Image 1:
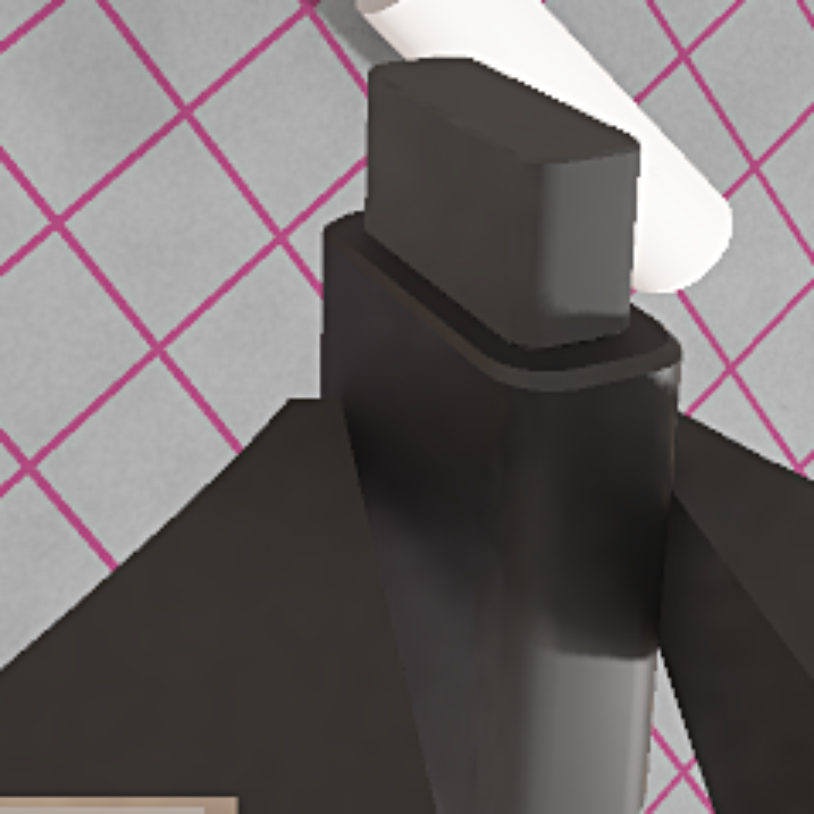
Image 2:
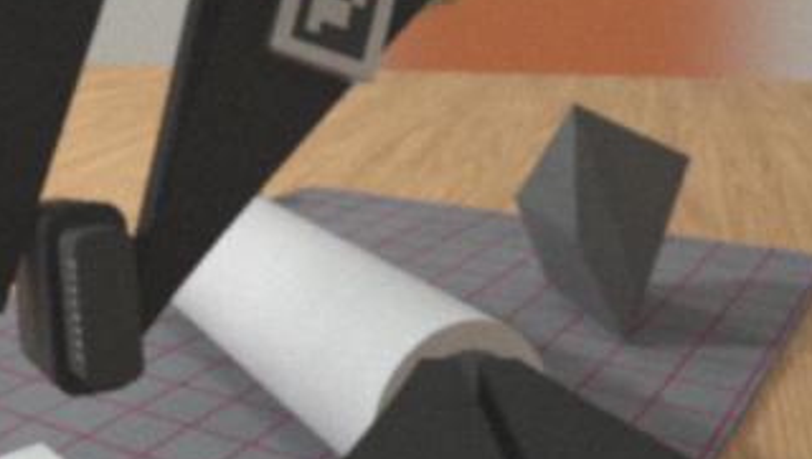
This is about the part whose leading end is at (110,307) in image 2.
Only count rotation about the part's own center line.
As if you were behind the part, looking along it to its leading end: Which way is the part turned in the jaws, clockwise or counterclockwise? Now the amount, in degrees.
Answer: 22 degrees clockwise

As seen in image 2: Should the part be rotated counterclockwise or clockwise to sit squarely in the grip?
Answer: clockwise
